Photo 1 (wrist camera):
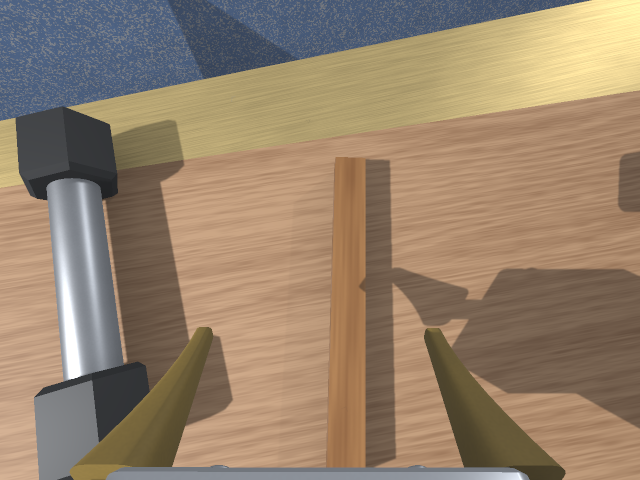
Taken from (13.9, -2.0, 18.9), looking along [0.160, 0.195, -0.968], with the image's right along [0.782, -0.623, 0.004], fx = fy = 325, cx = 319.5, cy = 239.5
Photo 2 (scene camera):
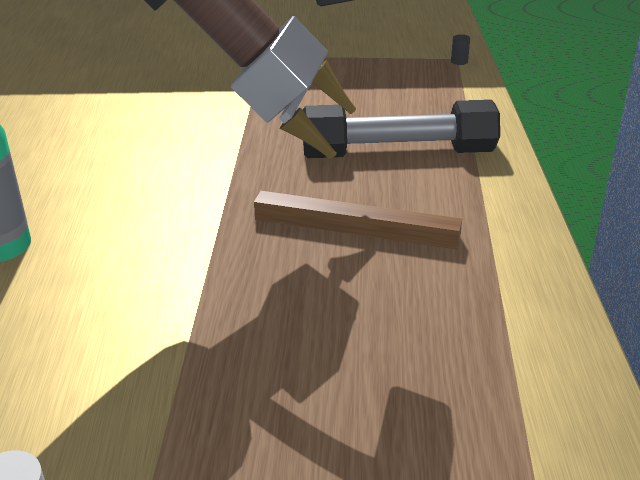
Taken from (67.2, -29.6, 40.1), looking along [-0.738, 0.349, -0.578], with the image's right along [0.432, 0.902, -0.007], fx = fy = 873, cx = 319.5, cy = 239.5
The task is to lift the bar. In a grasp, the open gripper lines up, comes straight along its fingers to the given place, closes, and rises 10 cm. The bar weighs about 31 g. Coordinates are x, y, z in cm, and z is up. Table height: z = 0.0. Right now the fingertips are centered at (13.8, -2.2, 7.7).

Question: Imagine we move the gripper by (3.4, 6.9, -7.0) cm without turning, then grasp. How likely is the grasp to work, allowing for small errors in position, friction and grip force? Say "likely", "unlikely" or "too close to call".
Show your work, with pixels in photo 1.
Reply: Open fingertips: (232, 199) and (349, 199)
Their height above the table: 0.7 cm
Way in: a finger hits the bar at (358, 217).
Answer: unlikely
